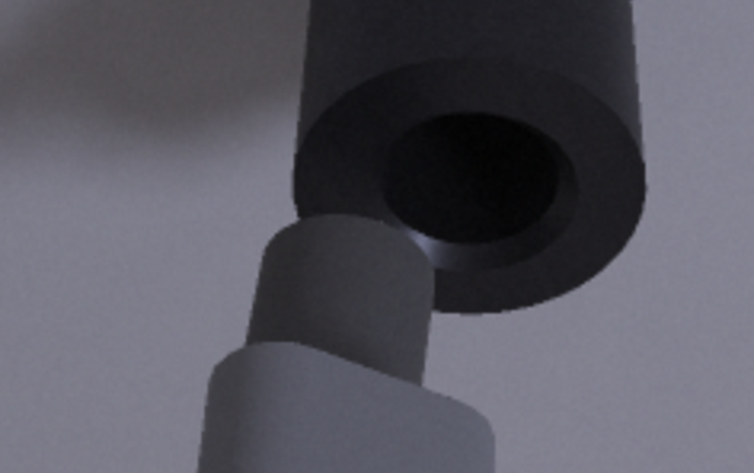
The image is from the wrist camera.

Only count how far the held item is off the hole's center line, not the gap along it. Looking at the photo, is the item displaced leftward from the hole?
Yes

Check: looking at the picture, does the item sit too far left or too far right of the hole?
Too far left

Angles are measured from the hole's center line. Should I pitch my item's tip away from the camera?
Yes.

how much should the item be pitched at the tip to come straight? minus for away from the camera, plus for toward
-3°

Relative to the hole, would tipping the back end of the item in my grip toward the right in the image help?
Yes

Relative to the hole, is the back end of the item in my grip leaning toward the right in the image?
No

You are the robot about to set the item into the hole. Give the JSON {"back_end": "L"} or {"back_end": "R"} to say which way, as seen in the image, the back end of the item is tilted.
{"back_end": "L"}
